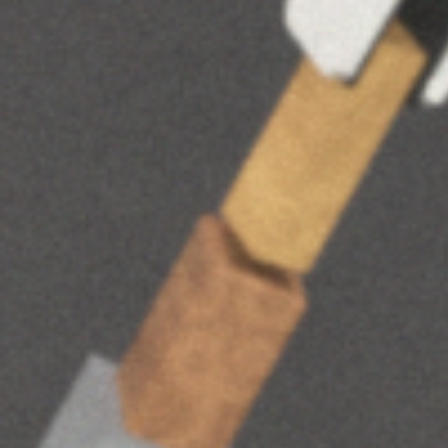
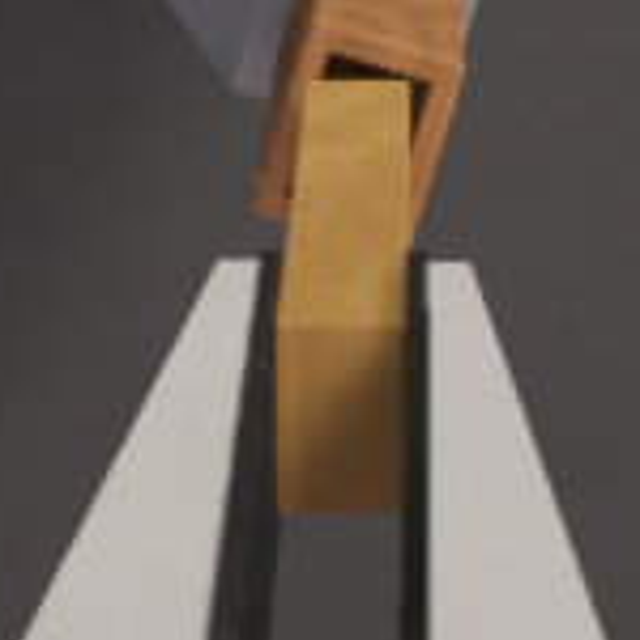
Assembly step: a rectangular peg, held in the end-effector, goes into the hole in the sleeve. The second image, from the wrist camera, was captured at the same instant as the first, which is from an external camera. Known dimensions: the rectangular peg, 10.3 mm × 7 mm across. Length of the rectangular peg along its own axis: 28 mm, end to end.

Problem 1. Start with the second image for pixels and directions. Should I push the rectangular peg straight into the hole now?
Not yet. Twist the rectangular peg 17° clockwise, as seen from its tail end. Then guide it straight in.
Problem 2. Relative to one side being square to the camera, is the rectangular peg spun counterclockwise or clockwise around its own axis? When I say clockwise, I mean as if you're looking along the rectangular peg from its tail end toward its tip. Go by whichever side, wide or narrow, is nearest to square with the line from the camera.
Counterclockwise
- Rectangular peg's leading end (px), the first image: (263, 241)
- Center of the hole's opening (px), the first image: (256, 257)
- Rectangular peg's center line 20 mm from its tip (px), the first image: (347, 90)
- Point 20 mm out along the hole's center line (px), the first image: (339, 106)
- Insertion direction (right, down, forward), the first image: [-0.47, 0.85, 0.23]
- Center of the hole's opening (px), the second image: (357, 140)
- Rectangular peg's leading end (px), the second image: (358, 155)
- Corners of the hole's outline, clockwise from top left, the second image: (328, 50), (432, 82), (386, 229), (283, 197)
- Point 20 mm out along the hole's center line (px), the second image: (346, 308)
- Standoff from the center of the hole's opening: 2 mm
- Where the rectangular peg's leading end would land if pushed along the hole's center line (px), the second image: (359, 140)
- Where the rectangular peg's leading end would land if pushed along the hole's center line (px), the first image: (254, 257)
